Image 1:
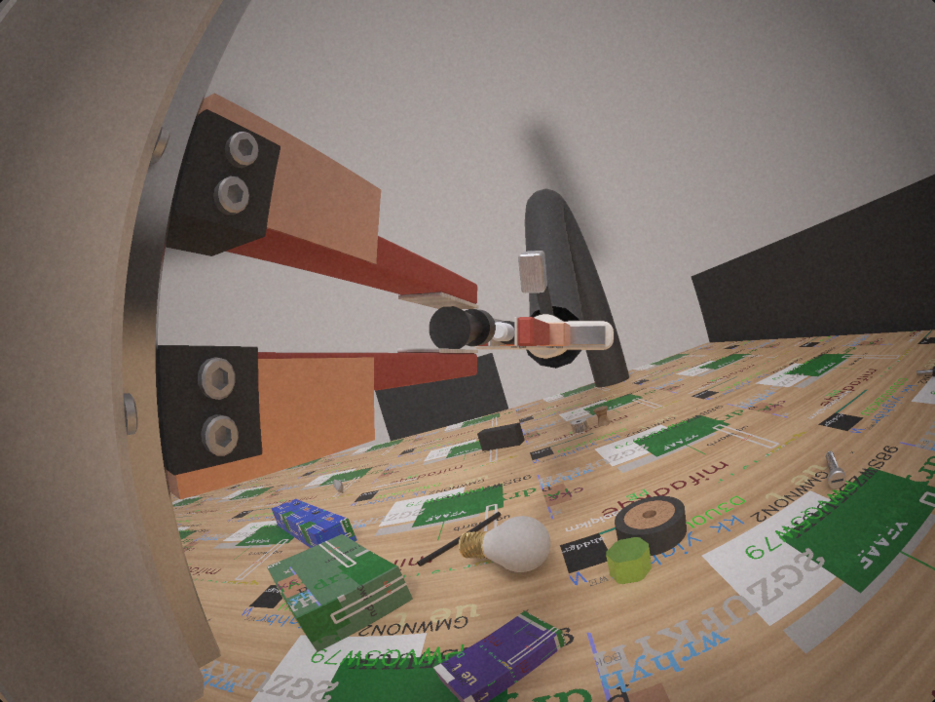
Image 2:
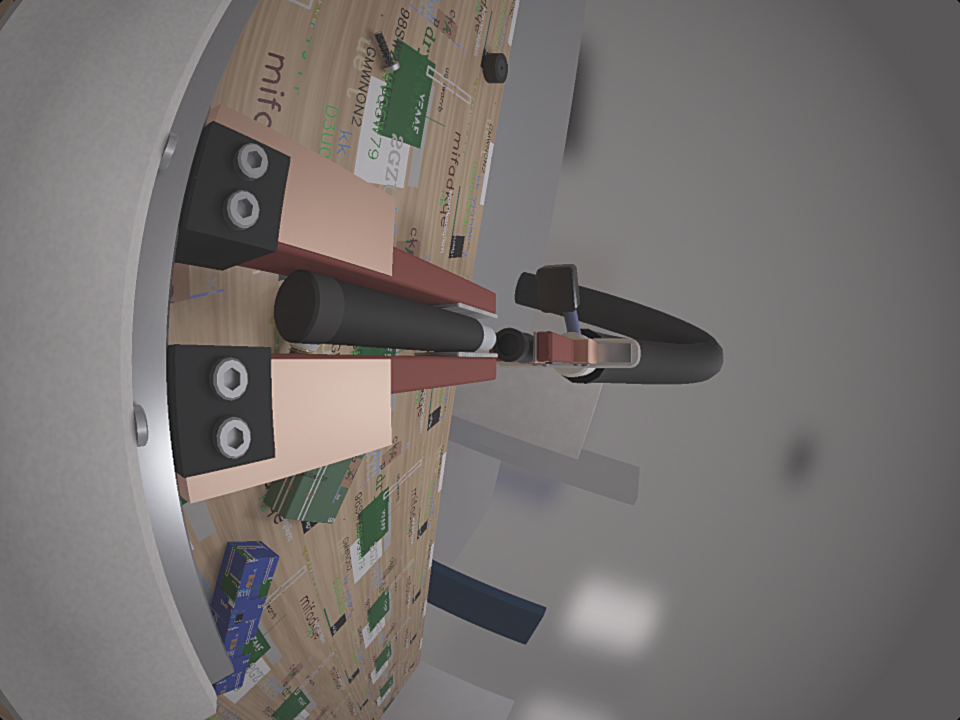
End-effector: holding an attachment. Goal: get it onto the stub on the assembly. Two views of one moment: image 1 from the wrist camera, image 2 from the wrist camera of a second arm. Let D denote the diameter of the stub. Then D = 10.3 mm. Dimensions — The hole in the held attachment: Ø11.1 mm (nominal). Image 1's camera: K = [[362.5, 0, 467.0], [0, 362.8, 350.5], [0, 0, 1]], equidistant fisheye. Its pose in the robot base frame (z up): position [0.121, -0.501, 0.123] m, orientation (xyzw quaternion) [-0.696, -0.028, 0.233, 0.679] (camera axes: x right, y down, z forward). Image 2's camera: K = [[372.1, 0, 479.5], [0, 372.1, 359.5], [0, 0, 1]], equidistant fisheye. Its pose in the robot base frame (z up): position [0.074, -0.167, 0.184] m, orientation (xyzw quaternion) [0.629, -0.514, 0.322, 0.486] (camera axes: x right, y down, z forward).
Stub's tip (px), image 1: x=497, y=331
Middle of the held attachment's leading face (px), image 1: x=478, y=327
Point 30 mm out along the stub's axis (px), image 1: x=478, y=329
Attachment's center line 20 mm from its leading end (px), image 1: x=462, y=328
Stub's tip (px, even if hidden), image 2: x=485, y=338
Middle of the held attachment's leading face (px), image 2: x=508, y=344
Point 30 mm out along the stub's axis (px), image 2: x=508, y=342
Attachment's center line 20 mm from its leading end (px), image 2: x=518, y=346
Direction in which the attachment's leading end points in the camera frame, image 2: [-0.34, -0.02, -0.94]
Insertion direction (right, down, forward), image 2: [-0.38, -0.01, -0.92]
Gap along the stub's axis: 26.8 mm
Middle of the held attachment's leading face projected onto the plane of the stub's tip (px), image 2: x=488, y=341
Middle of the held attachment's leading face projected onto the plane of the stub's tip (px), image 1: x=495, y=329
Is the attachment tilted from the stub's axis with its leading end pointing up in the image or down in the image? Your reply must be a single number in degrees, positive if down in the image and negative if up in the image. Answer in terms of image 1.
-3.0
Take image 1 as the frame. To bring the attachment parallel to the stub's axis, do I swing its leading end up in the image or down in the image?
Down
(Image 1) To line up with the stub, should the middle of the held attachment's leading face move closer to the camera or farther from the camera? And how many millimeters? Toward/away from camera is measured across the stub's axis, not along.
1.3 mm closer
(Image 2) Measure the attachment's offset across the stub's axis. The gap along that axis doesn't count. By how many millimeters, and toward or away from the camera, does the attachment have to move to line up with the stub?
1.3 mm away from the camera.
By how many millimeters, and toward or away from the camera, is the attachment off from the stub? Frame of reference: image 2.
1.3 mm toward the camera.
